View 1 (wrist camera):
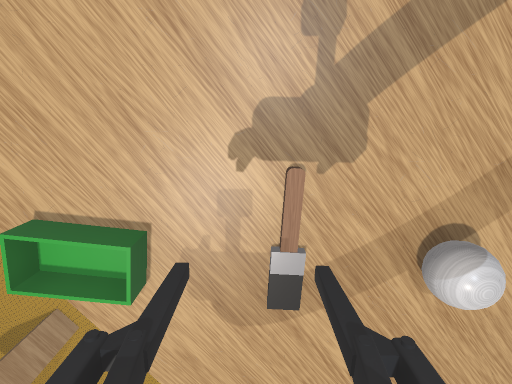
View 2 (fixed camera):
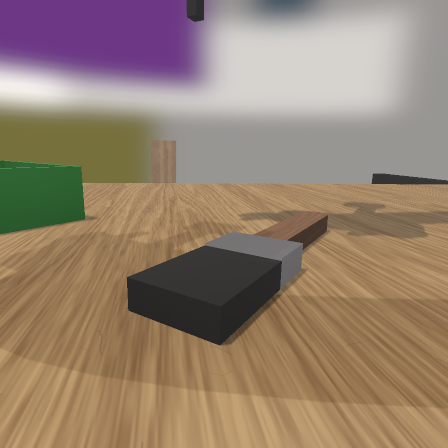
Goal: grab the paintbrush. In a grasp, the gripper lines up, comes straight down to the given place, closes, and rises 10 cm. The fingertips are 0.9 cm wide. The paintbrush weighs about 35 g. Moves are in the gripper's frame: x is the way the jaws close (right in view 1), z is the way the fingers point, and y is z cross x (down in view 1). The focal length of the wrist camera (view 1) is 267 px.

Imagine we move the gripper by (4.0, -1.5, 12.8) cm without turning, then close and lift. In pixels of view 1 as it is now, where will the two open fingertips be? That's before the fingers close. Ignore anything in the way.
(259, 189) and (329, 191)

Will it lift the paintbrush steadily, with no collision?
Yes
